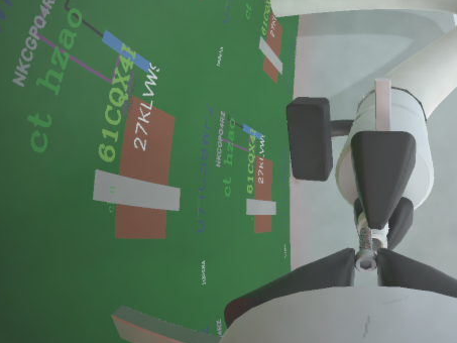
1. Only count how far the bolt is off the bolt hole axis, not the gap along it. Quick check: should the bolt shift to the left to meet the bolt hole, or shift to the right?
It should shift to the right.
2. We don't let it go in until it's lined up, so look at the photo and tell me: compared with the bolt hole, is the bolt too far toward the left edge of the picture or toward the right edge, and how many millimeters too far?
Toward the left edge, 3.1 mm
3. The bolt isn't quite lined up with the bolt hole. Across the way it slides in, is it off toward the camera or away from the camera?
toward
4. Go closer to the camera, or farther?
Farther.
